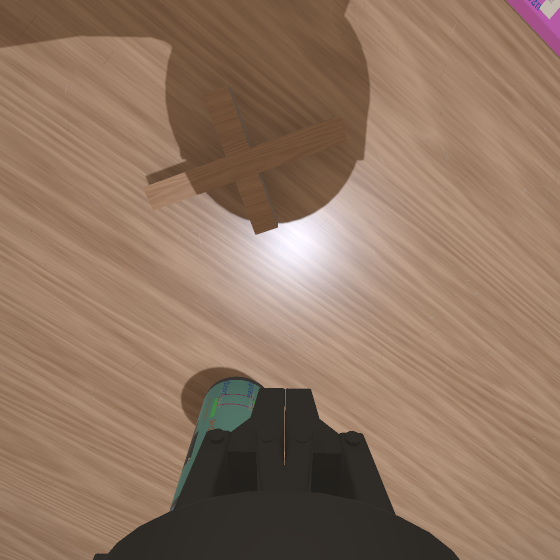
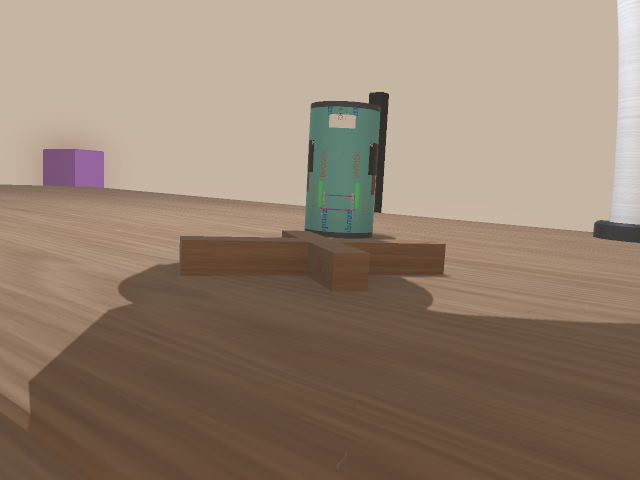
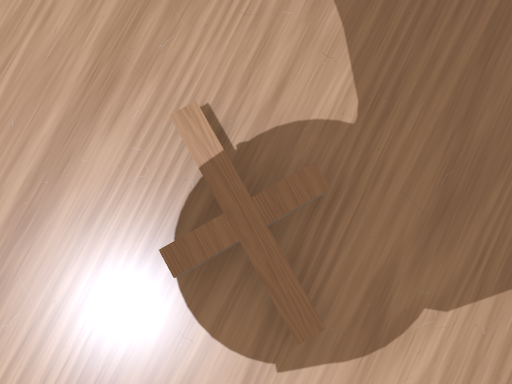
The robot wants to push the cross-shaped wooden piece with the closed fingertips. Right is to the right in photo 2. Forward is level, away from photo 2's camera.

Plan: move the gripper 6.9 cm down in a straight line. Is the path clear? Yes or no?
Yes
